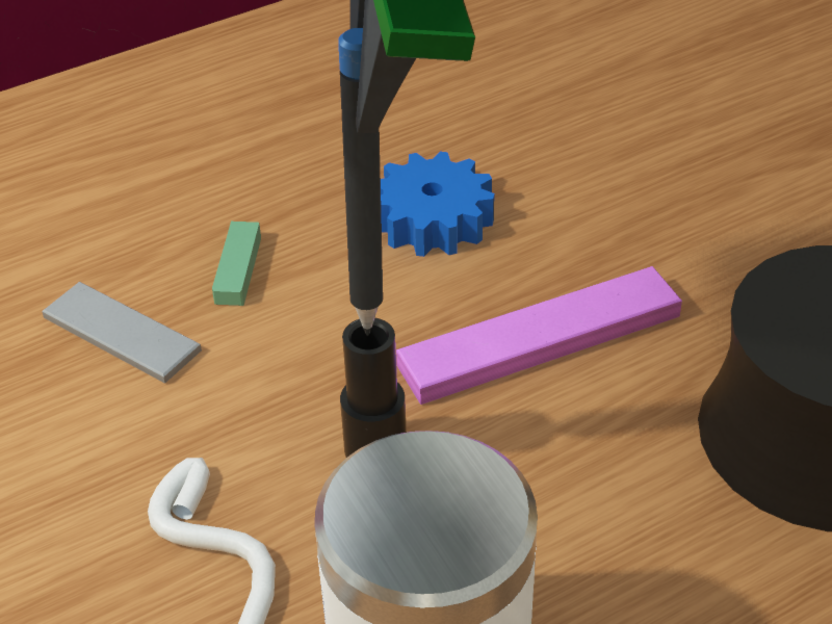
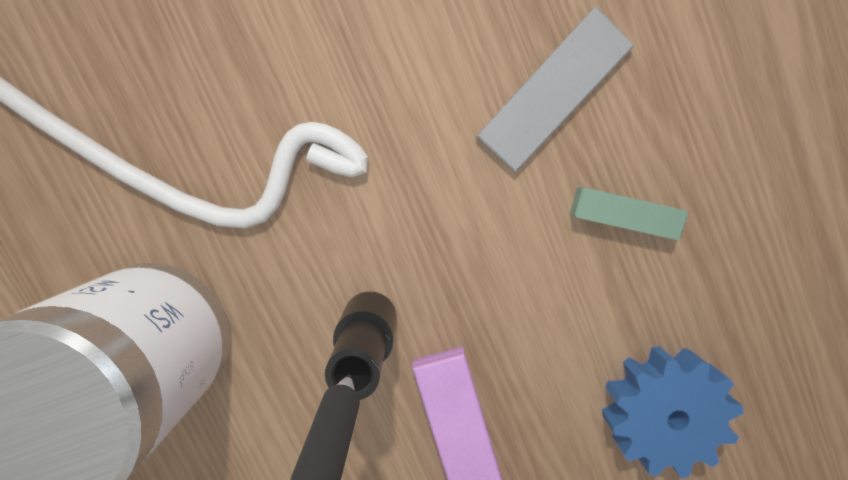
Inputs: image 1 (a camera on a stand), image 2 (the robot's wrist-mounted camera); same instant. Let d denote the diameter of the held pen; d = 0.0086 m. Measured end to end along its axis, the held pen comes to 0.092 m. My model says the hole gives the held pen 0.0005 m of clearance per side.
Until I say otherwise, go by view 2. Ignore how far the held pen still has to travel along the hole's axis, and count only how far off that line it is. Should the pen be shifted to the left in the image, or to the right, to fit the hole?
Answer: It should be shifted to the right.
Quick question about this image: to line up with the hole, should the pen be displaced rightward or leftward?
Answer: It should be displaced rightward.
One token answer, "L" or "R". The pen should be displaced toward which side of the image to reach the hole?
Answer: R
